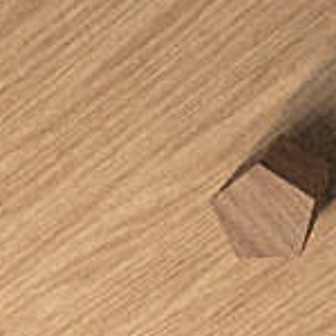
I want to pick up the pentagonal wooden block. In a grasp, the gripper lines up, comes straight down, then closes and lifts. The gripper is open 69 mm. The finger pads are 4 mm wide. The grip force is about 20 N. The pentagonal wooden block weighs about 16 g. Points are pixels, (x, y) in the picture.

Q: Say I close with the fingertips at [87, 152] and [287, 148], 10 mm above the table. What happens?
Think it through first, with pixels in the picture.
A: Way in: a finger hits the pentagonal wooden block at [272, 172].
Answer: A finger hits the pentagonal wooden block on the way in.
